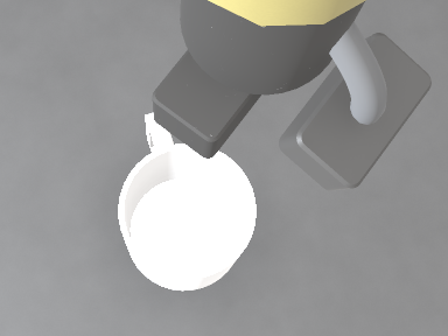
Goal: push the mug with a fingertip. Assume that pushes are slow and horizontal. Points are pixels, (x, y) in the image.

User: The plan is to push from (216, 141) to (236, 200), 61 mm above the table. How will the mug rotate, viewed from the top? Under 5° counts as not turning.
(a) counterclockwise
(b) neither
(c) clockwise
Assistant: c
